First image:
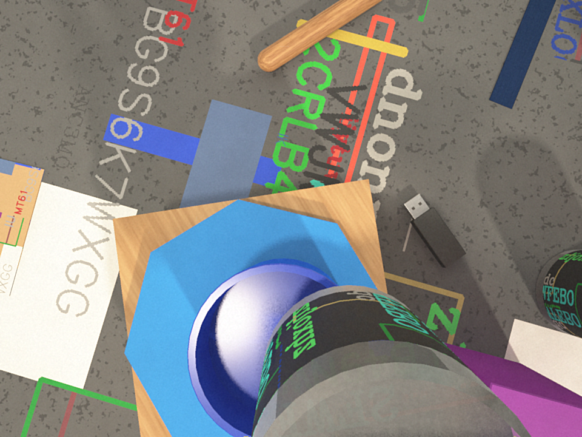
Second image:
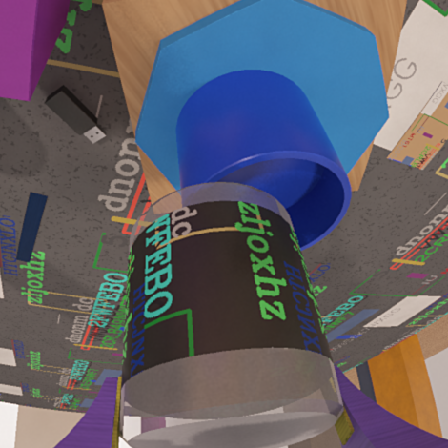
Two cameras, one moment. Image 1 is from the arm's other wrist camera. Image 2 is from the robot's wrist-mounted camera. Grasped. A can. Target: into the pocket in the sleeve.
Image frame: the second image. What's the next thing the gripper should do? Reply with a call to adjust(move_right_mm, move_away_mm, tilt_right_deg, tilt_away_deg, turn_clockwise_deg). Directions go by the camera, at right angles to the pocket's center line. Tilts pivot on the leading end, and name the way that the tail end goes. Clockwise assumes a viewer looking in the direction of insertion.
adjust(21.8, 7.7, -1, 7, 0)
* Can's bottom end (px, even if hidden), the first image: (348, 367)
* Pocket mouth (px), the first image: (278, 355)
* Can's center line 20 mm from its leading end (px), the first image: (357, 396)
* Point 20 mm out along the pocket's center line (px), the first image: (274, 372)
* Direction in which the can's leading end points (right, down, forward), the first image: [0.00, -0.06, 1.00]
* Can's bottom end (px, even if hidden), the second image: (211, 241)
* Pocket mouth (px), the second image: (270, 216)
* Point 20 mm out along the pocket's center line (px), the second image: (281, 263)
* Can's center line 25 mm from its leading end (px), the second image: (219, 304)
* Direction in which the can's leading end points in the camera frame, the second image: [0.00, -0.67, 0.74]
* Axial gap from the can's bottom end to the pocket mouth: 10.7 mm
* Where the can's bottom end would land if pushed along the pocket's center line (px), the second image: (208, 216)
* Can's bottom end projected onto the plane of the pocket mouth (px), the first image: (344, 358)
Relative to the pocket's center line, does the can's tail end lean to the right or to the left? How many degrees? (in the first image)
Right, 1.0 degrees
